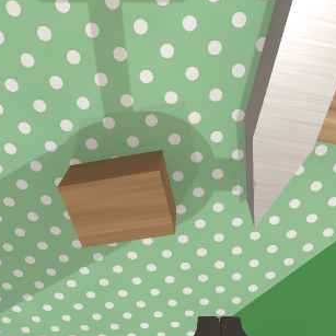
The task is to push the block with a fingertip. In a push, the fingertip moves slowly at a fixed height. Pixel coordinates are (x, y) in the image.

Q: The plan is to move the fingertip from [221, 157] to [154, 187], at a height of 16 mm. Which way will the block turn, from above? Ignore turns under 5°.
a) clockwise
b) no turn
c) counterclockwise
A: b
